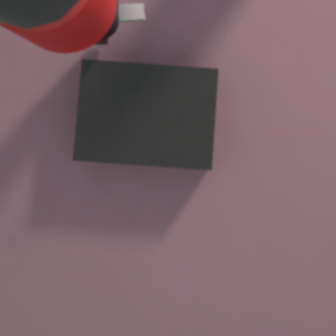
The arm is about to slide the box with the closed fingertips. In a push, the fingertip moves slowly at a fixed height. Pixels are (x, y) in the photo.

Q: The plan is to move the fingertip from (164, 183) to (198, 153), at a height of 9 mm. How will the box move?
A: It slides, and turns counterclockwise by about 15° (seen from above).
